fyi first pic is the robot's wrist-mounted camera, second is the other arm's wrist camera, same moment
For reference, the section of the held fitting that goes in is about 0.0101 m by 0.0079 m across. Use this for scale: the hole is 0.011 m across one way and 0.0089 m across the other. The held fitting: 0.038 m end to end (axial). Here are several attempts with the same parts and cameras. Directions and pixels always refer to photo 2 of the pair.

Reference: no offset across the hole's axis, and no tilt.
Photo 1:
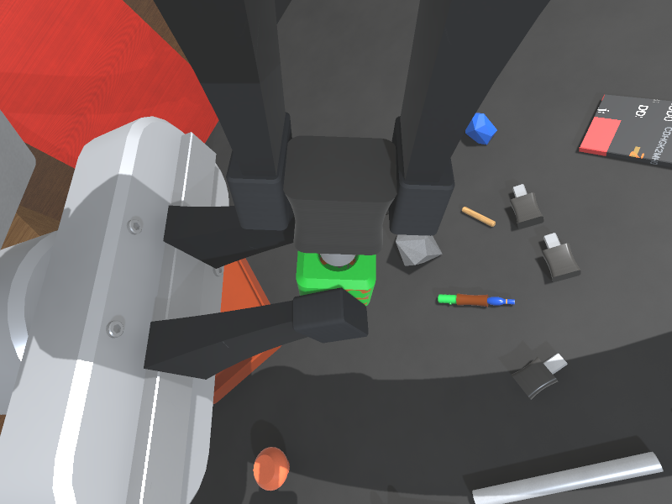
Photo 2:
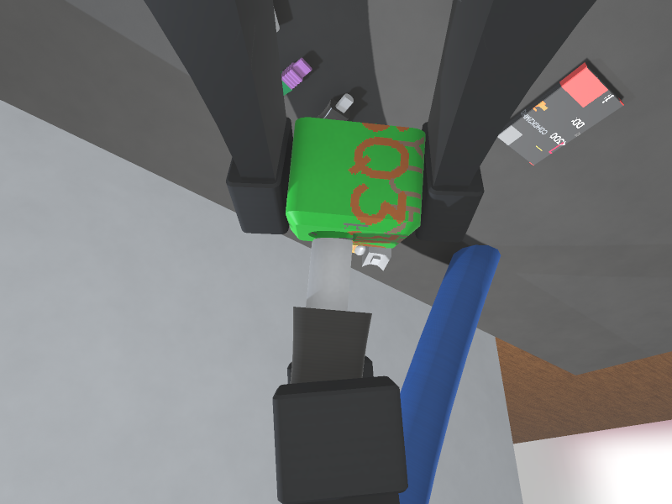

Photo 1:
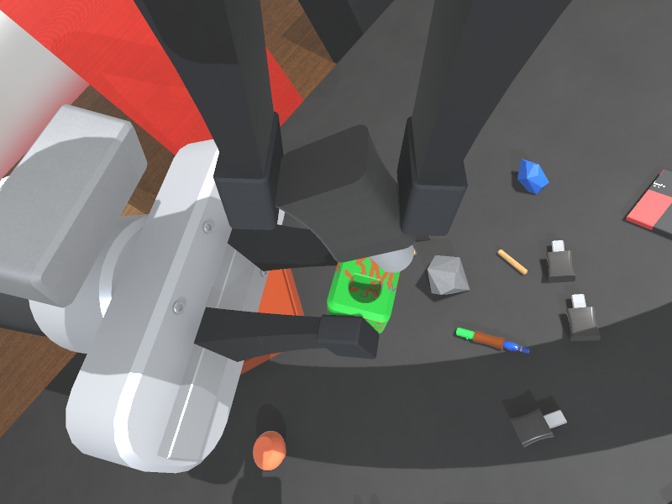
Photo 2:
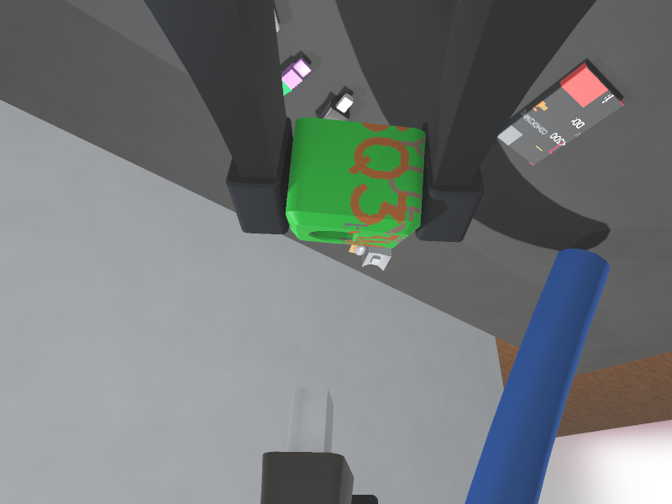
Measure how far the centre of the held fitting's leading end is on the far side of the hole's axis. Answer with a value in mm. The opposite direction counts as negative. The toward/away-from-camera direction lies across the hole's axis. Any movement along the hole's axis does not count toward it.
6.1

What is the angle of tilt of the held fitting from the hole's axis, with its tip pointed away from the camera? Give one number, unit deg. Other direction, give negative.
32

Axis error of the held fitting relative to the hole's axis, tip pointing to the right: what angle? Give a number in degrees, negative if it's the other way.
-1
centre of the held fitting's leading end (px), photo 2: (317, 395)
